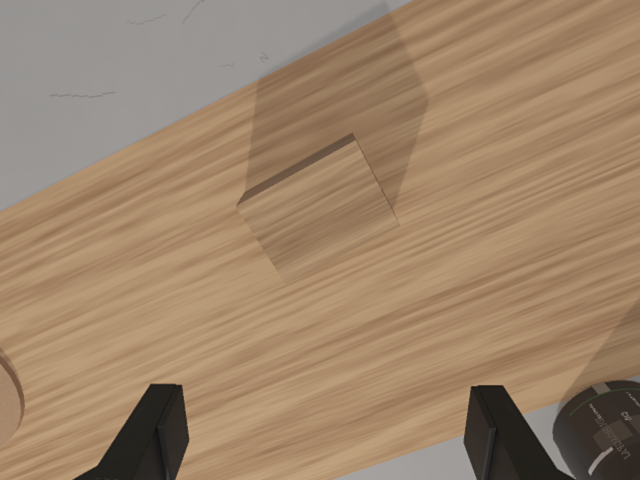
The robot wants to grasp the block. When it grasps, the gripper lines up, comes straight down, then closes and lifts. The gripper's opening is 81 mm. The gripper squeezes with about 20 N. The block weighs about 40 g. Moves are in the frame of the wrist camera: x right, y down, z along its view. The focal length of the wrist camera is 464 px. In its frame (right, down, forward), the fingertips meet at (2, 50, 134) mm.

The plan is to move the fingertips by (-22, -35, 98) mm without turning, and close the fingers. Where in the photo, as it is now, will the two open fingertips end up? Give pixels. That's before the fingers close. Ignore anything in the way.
(197, 269) and (359, 269)

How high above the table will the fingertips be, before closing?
14 mm

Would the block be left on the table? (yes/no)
yes
